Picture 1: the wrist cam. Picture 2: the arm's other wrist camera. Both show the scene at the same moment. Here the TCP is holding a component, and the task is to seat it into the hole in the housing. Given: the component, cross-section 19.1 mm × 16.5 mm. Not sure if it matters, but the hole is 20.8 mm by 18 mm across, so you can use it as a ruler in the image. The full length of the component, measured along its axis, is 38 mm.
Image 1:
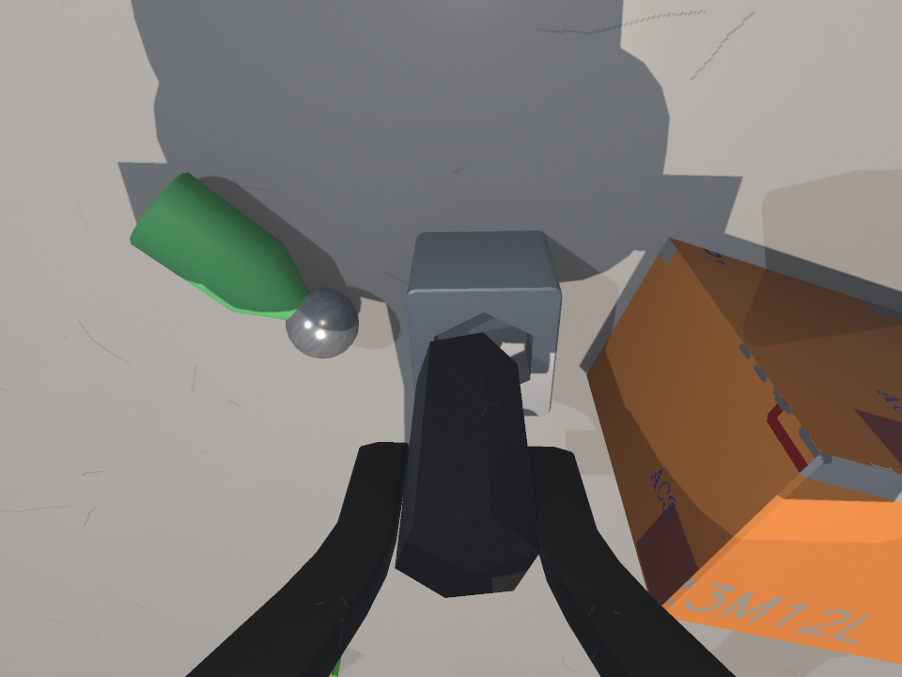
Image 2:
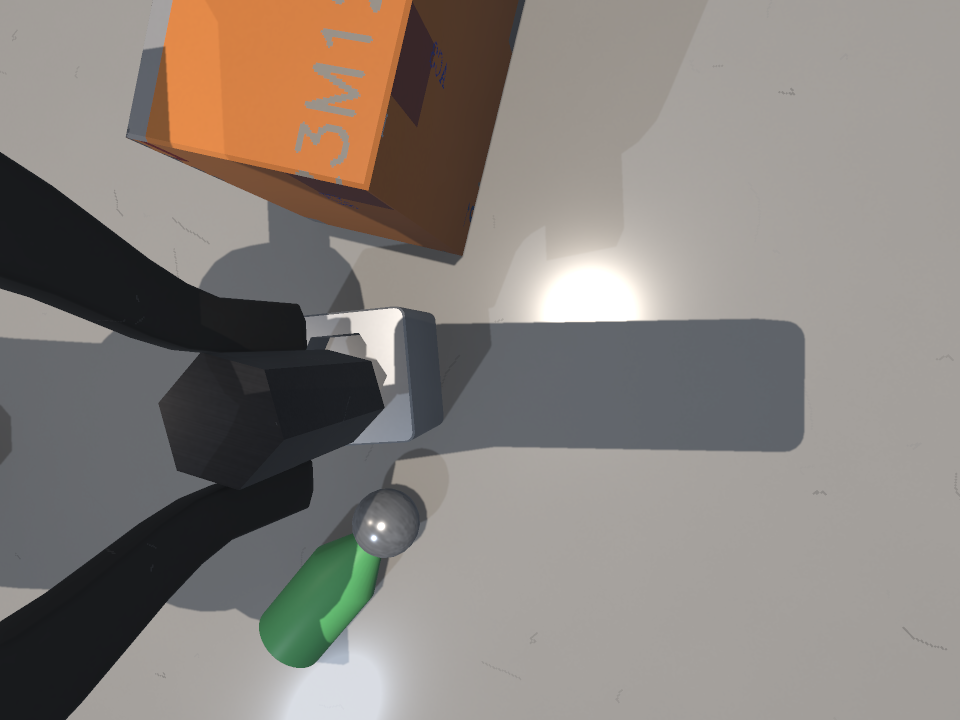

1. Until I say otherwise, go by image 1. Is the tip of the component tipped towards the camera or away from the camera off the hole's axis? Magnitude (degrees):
0°
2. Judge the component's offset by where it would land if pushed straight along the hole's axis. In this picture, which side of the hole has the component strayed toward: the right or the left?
It has strayed toward the left.
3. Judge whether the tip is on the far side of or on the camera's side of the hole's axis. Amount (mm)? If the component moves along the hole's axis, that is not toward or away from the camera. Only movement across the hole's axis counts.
1.2 mm to the far side
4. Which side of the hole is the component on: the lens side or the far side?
the far side
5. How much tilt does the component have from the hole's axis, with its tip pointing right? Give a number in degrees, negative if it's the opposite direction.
0
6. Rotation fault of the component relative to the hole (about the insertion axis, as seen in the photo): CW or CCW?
CW
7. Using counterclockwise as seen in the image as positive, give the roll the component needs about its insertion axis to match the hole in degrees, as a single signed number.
18
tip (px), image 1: [466, 372]
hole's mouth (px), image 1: [483, 358]
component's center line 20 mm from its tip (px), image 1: [466, 454]
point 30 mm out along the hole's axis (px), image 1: [488, 487]
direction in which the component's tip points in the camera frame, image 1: [0.02, -0.58, 0.81]
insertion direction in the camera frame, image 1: [0.02, -0.58, 0.81]
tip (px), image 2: [340, 395]
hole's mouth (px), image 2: [338, 379]
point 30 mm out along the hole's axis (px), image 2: [254, 391]
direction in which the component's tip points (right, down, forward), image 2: [0.18, -0.03, 0.98]
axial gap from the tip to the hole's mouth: 2.5 mm
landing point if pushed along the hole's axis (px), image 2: [345, 394]
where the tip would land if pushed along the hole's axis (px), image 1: [466, 364]
